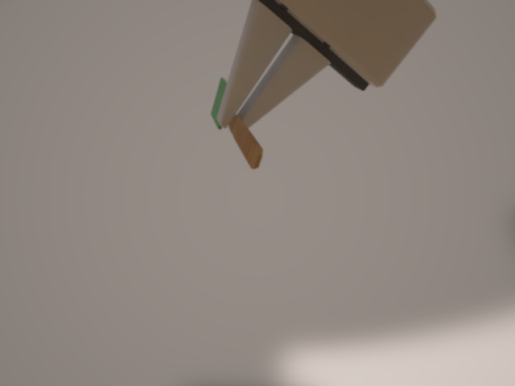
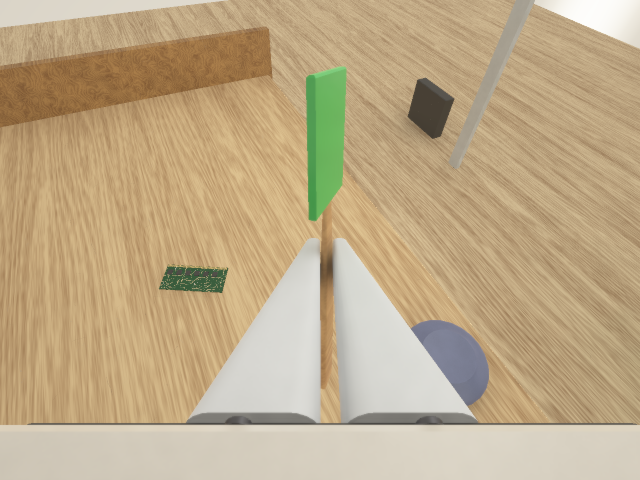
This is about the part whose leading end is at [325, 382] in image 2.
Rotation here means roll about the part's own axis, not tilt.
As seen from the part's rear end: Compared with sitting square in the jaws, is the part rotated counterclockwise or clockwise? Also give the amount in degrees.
clockwise, 18°

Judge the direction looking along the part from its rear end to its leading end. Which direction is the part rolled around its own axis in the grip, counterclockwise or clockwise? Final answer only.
clockwise

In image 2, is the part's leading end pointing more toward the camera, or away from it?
away

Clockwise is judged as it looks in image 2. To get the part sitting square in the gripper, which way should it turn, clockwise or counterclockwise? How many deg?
counterclockwise, 18°

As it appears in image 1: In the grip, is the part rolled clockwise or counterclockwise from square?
counterclockwise
